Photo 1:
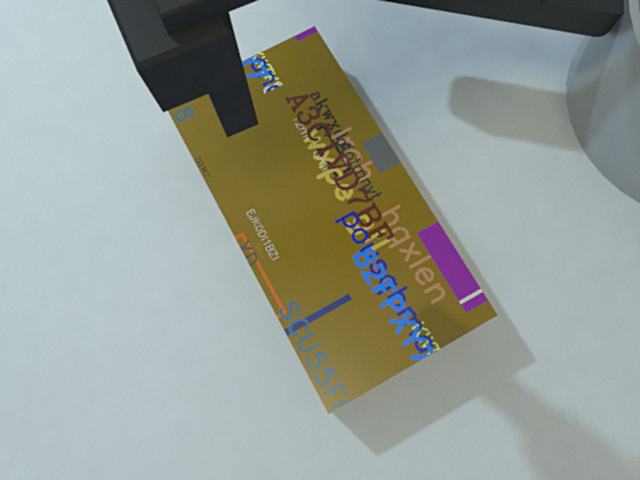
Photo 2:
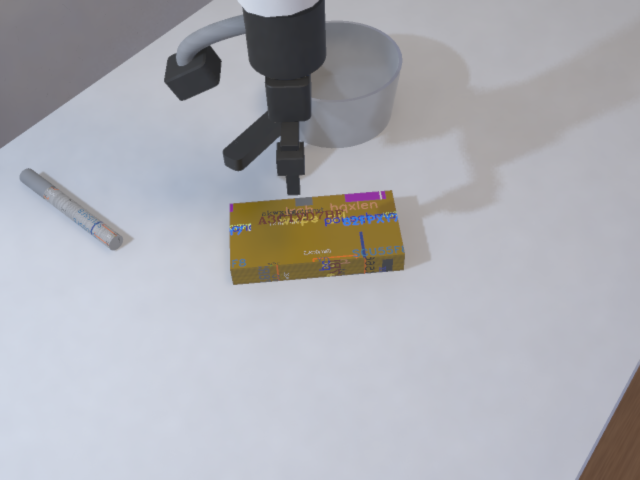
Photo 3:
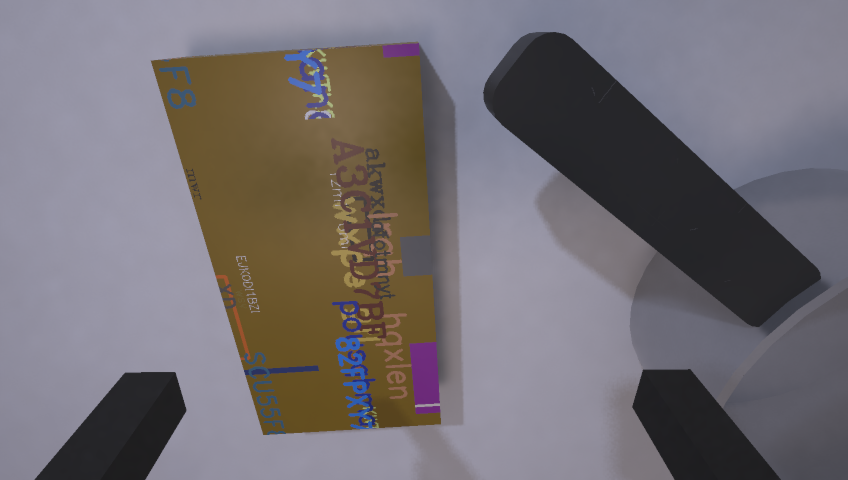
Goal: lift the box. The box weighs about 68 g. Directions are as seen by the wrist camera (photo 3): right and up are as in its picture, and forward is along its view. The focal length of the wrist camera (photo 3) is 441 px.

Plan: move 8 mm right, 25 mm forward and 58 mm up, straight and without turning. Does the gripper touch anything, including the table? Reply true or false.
true
